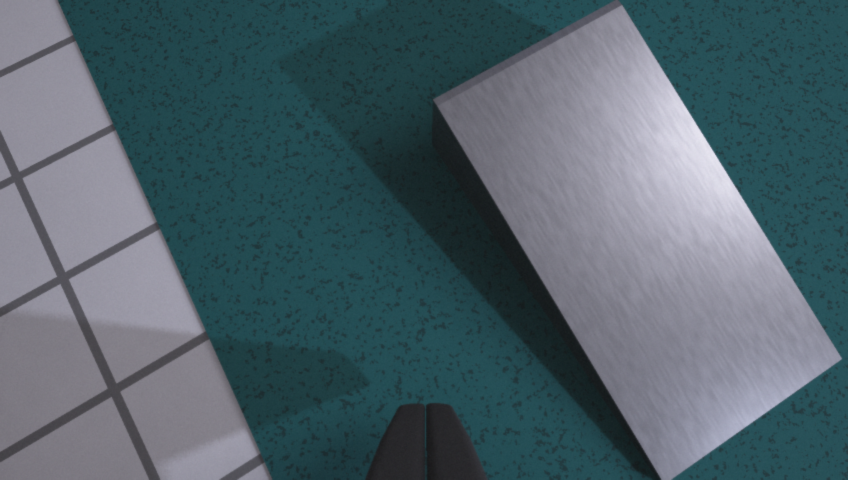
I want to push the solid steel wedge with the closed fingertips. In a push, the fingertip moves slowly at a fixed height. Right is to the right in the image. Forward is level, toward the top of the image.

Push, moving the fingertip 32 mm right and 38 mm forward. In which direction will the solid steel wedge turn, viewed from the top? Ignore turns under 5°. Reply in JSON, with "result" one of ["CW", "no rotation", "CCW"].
{"result": "no rotation"}

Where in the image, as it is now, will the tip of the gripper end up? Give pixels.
(559, 245)

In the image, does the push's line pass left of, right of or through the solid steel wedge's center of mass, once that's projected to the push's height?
Through it

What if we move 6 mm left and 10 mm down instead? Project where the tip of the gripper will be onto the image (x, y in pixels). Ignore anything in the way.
(401, 410)
